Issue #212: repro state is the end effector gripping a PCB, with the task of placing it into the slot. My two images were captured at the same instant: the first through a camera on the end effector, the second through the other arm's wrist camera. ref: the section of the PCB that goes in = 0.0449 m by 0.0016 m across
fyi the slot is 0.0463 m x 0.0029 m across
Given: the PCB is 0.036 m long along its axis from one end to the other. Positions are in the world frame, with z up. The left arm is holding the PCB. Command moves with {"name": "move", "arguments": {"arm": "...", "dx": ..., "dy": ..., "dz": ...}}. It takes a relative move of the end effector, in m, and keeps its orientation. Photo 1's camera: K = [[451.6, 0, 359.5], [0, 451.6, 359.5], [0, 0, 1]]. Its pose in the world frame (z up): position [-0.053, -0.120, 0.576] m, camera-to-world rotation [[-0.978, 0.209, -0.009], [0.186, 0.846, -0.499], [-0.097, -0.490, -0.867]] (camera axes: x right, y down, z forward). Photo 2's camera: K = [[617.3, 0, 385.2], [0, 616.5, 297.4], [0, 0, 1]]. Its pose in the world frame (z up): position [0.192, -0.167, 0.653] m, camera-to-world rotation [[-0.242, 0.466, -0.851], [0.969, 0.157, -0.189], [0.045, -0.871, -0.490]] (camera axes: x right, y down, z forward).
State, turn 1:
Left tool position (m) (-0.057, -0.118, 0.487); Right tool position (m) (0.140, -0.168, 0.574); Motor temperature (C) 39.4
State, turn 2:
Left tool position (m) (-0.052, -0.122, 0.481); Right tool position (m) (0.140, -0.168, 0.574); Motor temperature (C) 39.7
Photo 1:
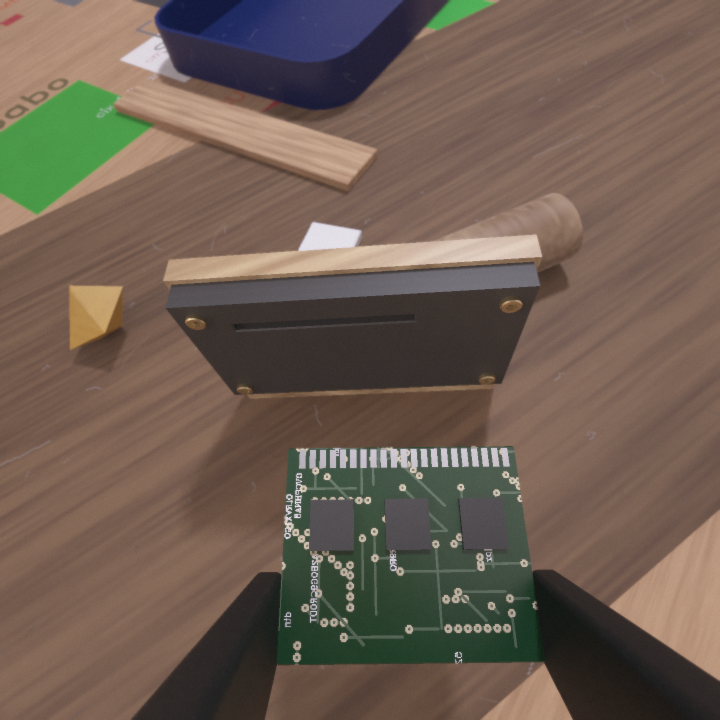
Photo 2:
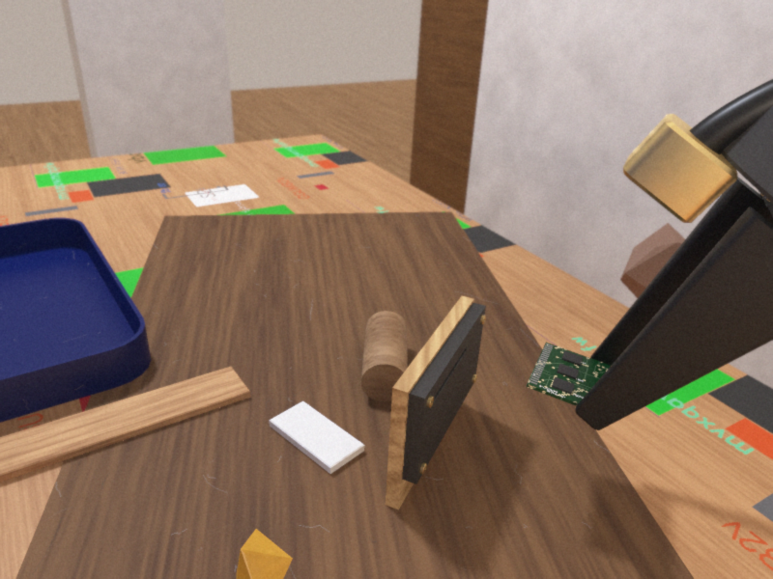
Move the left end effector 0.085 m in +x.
{"name": "move", "arguments": {"arm": "left", "dx": 0.085, "dy": 0.000, "dz": 0.000}}
